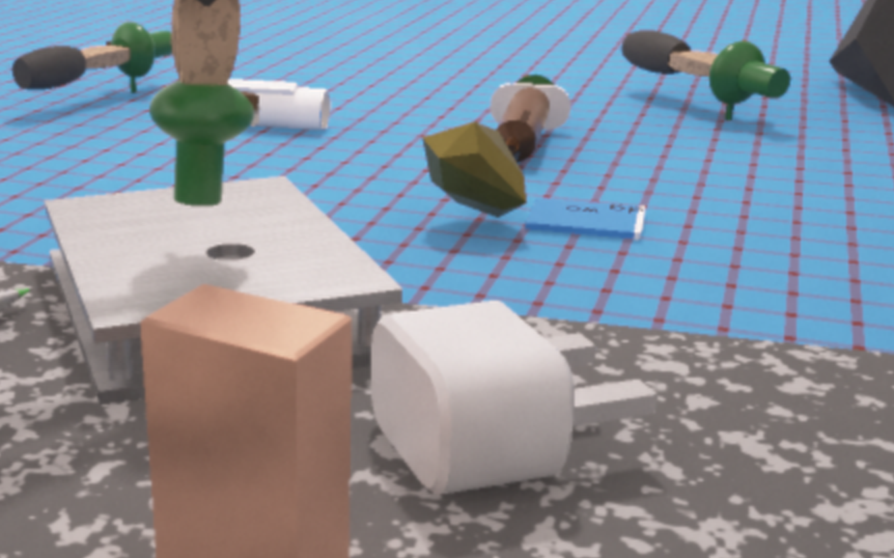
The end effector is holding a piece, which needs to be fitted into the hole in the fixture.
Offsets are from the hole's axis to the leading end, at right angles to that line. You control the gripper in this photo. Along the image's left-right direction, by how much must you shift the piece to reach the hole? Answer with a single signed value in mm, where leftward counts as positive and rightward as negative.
-7.2 mm
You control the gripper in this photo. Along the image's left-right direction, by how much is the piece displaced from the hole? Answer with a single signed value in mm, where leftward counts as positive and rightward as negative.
+7.2 mm
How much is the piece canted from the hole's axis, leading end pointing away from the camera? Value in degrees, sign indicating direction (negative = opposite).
-5
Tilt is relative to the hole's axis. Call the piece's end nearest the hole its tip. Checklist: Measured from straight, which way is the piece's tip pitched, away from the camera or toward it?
The tip is pitched 5° toward the camera.
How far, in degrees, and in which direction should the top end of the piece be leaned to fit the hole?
5° to the left
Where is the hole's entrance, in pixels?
(230, 251)
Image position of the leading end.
(197, 201)
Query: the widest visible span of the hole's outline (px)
49 px
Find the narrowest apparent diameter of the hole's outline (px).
17 px
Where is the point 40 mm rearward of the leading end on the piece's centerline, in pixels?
(205, 24)
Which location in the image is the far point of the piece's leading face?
(197, 196)
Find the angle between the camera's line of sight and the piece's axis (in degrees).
77 degrees
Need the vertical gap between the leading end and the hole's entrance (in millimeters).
12.6 mm
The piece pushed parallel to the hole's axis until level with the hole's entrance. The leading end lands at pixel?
(199, 252)
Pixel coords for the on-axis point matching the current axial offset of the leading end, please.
(228, 200)
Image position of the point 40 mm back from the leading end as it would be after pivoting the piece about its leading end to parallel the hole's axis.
(190, 25)
